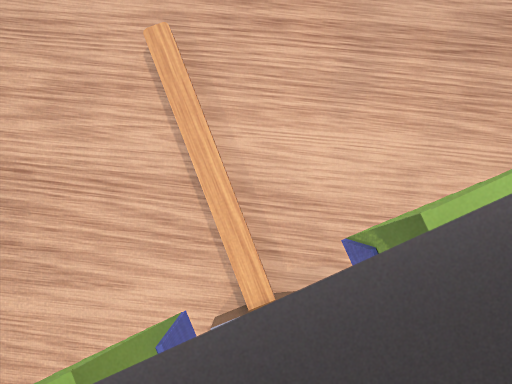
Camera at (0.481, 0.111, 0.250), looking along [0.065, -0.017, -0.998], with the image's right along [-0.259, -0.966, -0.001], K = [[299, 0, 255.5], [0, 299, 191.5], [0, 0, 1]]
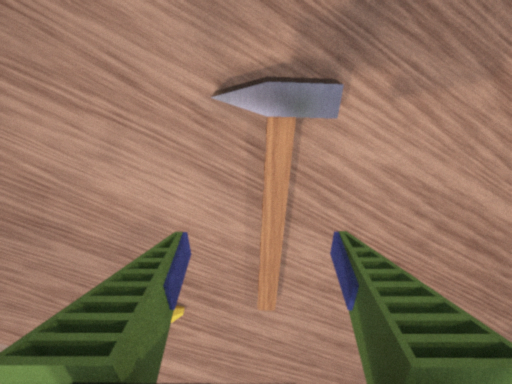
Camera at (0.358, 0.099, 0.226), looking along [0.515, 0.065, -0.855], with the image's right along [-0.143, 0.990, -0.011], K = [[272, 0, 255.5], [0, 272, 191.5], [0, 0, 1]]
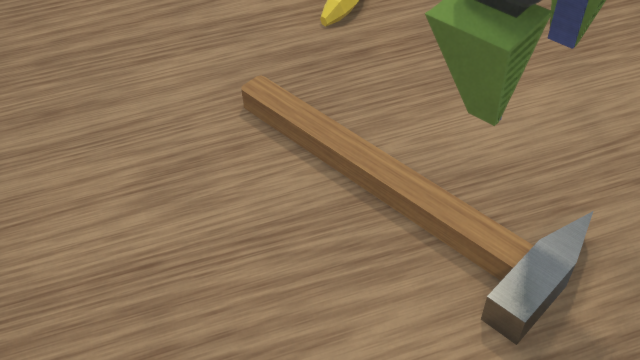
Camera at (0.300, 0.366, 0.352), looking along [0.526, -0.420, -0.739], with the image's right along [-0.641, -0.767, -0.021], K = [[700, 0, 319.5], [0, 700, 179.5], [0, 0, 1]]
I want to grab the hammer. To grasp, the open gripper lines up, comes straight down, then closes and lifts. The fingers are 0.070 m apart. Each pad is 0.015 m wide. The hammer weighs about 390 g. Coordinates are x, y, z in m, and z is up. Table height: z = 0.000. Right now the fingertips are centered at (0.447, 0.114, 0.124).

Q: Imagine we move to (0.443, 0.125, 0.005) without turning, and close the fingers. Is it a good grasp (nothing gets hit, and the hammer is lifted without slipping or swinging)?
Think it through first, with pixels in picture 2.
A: Open fingertips: (233, 146) and (314, 146)
Their height above the table: 0.005 m
Way in: clear.
The fingers overlap it by 0.013 m from their tips.
Width at the pads: 0.022 m
Once gripped, the pads press on it head-on.
Weight: about 390 g
Center of mass: (284, 120), 0.025 m horizontally from the middle of where it's gripped
The pads can hold that.
Answer: Yes

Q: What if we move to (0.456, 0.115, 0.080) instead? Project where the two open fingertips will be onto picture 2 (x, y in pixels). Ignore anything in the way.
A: (206, 206) and (314, 205)

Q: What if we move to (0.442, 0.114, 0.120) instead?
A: (191, 227) and (333, 227)
